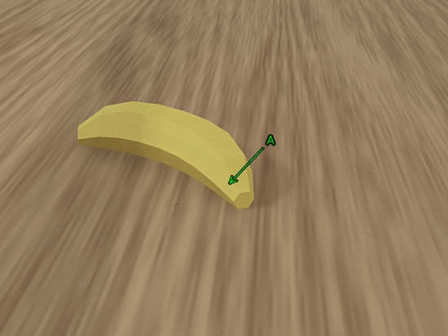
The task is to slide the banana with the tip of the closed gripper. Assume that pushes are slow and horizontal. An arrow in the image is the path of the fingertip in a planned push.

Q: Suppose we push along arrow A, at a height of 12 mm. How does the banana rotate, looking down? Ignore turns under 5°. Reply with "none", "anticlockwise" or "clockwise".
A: clockwise
